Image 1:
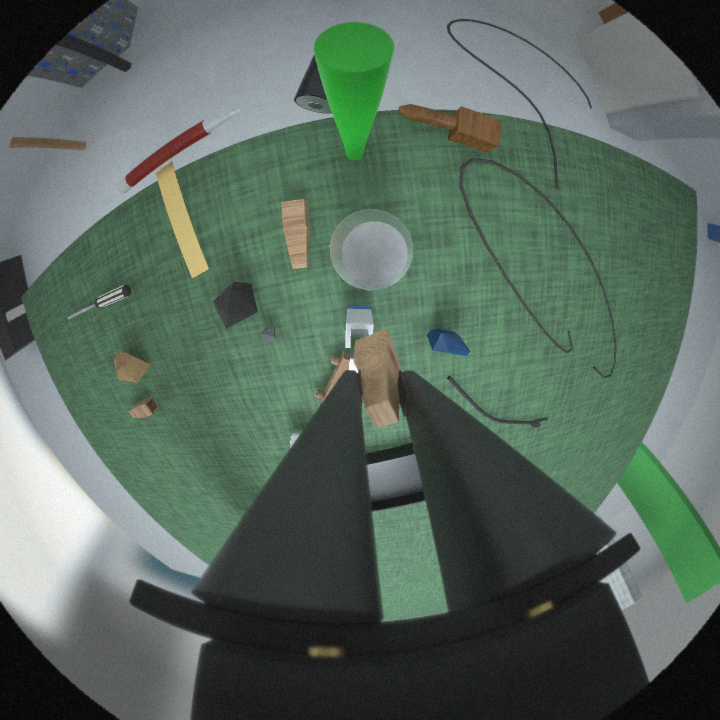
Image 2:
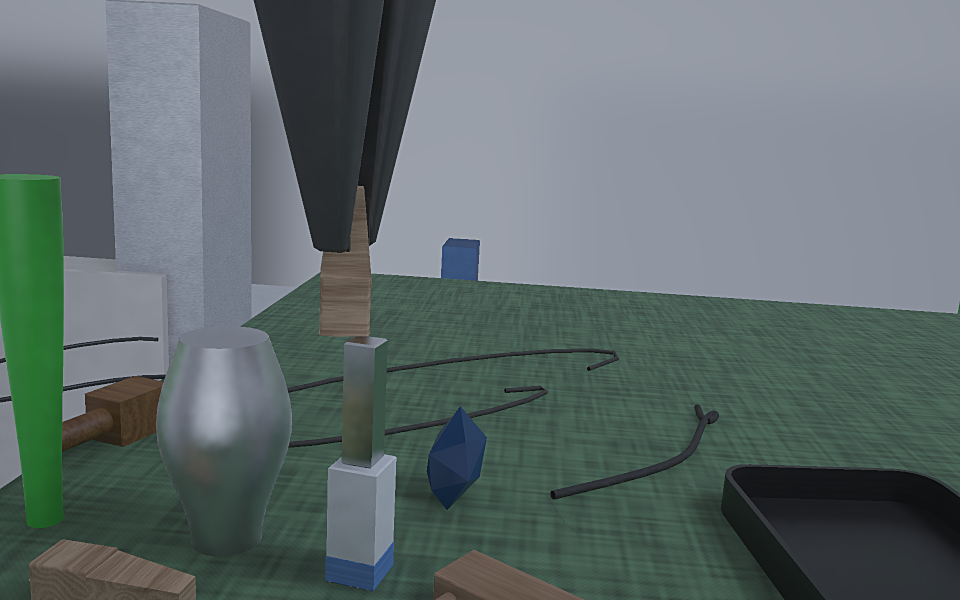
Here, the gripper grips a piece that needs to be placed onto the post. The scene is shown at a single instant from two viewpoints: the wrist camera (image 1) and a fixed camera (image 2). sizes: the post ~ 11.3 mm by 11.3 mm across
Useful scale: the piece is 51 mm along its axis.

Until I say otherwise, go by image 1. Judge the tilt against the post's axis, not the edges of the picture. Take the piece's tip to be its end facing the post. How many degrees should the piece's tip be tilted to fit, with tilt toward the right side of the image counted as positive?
-2.0°
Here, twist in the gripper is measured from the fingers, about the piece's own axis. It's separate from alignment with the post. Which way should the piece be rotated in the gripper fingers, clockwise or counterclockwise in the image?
Clockwise
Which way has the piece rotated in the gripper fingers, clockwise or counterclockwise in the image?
Counterclockwise
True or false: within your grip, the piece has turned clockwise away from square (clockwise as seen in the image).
False
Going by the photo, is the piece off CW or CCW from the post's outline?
It's off 26.2° CCW.
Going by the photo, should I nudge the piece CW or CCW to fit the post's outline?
Nudge it 26.2° CW.
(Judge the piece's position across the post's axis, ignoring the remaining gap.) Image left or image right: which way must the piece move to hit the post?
Image left
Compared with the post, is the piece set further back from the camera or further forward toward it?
Further forward
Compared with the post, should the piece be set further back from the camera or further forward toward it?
Further back
